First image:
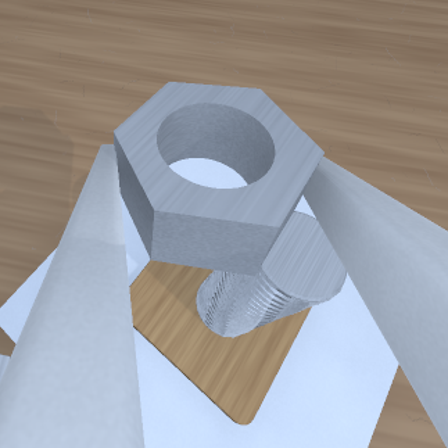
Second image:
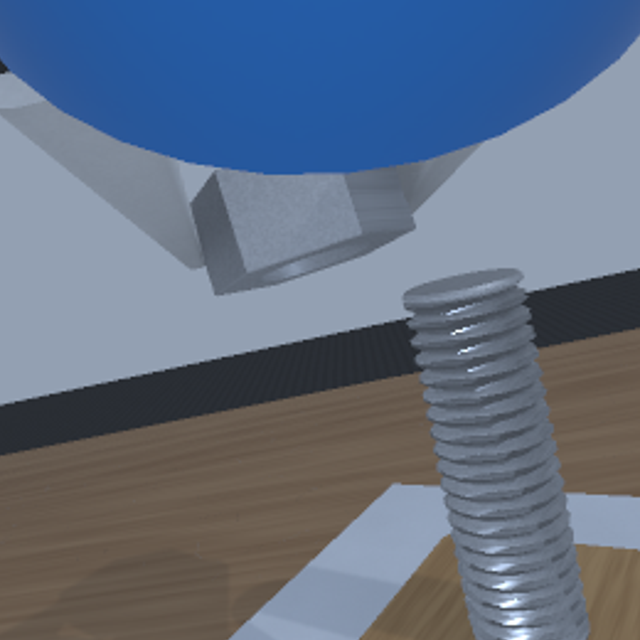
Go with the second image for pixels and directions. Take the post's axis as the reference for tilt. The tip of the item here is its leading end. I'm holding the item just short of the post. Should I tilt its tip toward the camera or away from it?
Away from the camera.

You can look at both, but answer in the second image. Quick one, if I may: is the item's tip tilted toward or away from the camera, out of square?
Toward

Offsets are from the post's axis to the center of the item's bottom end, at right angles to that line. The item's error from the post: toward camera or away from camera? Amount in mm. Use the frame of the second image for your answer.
Away from camera, 5.2 mm.

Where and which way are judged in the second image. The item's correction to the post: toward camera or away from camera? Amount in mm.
Toward camera, 5.2 mm.

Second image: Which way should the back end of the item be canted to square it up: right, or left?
It should be canted right.

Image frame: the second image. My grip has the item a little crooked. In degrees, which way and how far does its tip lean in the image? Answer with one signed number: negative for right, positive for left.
-6°

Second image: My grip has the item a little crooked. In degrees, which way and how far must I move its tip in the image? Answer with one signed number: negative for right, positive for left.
6°

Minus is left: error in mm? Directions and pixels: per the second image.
-27.8 mm
